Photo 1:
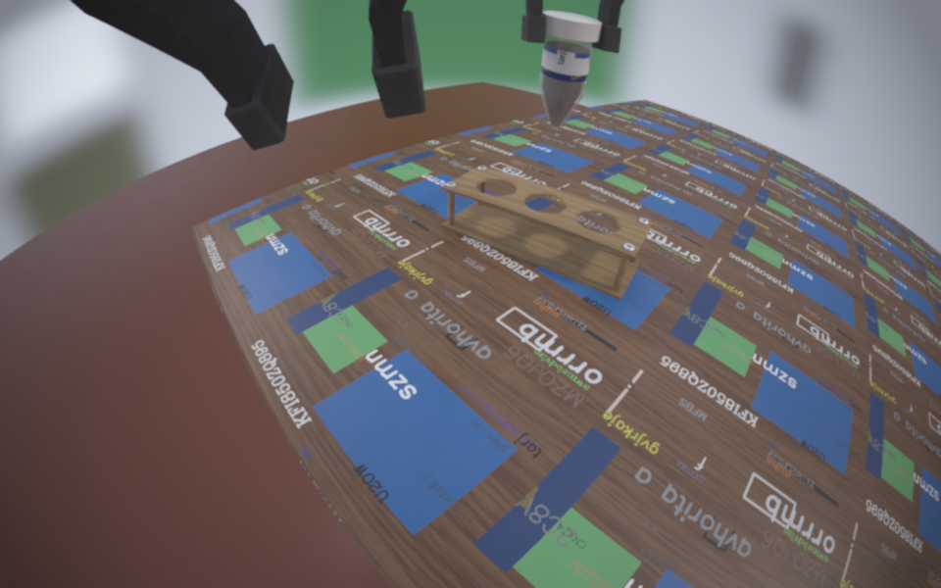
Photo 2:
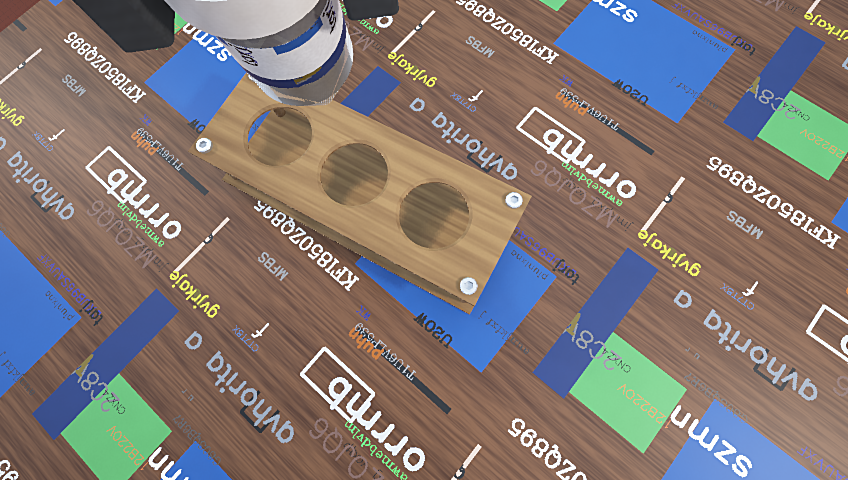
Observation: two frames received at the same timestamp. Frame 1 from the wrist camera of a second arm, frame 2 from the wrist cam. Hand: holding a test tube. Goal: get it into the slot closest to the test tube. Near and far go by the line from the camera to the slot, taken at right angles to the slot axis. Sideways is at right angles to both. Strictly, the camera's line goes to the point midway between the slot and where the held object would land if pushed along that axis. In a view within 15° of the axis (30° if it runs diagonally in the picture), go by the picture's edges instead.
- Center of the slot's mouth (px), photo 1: (545, 202)
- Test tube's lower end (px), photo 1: (555, 125)
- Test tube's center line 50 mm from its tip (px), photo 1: (567, 48)
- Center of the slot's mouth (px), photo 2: (353, 172)
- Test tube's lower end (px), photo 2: (322, 95)
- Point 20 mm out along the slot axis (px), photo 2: (343, 150)
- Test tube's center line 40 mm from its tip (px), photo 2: (280, 17)
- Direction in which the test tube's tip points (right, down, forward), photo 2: [0.00, 0.10, 1.00]
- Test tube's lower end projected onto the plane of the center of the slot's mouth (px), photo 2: (355, 167)
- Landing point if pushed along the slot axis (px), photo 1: (546, 200)

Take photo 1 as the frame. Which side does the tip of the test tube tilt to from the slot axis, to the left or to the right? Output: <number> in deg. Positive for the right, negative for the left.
-3

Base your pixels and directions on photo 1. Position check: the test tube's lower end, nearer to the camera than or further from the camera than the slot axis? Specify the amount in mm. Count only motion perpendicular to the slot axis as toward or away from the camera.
Further, 2.4 mm

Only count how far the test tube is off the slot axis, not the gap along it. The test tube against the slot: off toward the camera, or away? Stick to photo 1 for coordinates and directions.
away

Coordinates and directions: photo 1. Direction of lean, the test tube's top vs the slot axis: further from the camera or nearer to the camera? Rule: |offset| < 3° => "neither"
Nearer

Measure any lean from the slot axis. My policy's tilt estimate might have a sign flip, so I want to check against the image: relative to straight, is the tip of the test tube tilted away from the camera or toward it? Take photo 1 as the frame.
The tip is tilted away from the camera.
